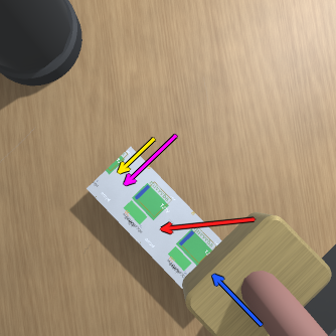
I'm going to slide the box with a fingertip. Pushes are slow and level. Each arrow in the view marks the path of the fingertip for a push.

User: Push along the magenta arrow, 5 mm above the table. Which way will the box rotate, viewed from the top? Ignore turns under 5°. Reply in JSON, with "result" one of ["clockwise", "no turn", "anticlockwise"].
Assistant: {"result": "anticlockwise"}
